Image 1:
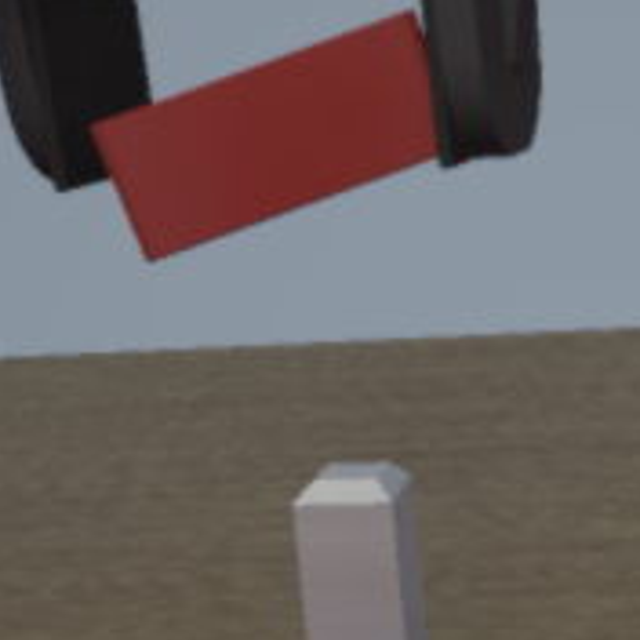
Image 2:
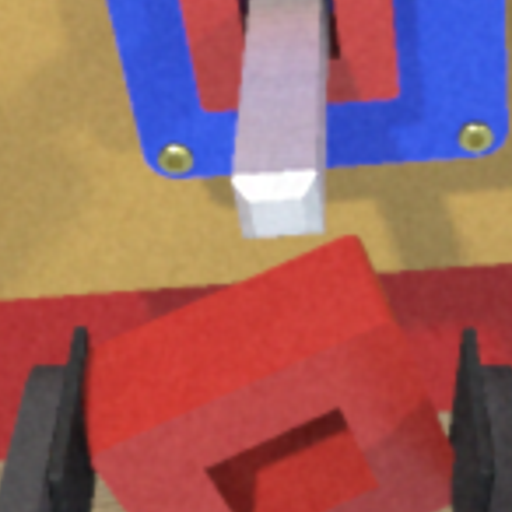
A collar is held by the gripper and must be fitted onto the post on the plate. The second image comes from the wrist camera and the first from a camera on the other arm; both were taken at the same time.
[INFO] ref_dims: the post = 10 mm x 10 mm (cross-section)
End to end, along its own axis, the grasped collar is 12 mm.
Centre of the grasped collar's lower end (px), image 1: [315, 196]
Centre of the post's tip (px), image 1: [351, 471]
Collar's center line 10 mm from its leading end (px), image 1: [275, 95]
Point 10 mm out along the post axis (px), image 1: [342, 374]
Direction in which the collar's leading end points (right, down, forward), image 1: [0.33, 0.91, 0.25]
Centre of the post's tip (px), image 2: [278, 216]
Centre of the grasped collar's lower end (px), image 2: [264, 382]
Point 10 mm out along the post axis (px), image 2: [274, 277]
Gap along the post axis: 28.0 mm
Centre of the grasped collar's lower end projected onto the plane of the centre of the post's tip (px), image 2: [275, 197]
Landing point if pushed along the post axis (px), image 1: [343, 479]
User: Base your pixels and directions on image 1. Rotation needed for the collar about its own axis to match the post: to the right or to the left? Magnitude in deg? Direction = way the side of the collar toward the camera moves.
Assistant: Left, 12 degrees
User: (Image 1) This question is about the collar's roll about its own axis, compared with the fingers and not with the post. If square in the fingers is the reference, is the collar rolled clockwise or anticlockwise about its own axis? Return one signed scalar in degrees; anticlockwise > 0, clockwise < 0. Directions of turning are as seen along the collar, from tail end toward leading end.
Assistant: 20
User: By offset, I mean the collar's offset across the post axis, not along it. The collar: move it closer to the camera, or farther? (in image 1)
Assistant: Farther
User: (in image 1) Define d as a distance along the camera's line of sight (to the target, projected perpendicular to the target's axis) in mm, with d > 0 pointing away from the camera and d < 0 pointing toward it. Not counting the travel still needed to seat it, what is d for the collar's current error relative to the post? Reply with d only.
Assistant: -3.0
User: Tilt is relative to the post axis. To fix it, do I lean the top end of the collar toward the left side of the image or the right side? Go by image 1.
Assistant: Right side
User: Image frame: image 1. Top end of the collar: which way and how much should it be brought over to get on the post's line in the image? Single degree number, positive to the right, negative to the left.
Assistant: 16°
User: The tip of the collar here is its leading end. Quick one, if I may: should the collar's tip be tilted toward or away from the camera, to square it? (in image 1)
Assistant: Away
